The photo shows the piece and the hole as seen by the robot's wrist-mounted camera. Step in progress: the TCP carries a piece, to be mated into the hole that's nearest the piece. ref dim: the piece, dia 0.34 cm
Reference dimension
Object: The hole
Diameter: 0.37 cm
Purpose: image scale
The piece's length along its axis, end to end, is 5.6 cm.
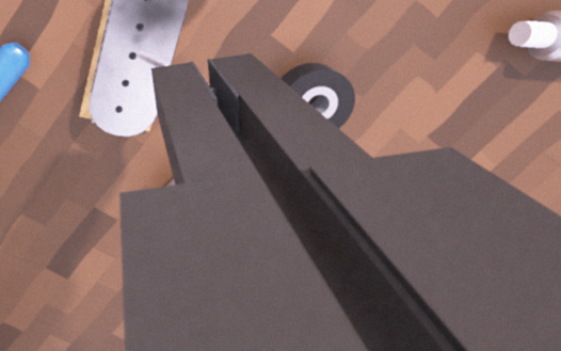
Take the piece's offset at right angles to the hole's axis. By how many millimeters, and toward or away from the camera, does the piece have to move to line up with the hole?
3 mm away from the camera.
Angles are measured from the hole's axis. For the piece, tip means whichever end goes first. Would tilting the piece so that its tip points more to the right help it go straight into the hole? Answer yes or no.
yes
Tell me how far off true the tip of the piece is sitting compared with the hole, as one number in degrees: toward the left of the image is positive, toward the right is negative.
20°
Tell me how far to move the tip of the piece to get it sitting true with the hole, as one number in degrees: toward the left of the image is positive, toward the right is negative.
-20°
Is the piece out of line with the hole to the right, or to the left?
right
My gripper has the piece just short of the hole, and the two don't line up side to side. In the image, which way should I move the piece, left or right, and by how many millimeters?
Left, 3 mm
